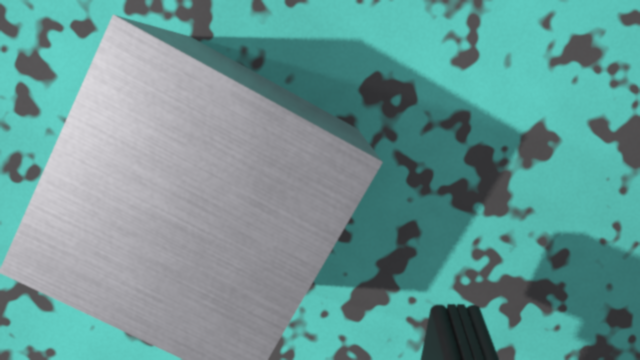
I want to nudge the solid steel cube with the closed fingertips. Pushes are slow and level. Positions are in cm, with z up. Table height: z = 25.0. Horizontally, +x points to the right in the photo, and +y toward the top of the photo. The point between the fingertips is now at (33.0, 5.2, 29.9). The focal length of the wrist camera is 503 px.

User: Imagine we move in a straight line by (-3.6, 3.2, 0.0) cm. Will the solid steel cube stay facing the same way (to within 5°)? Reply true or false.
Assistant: false
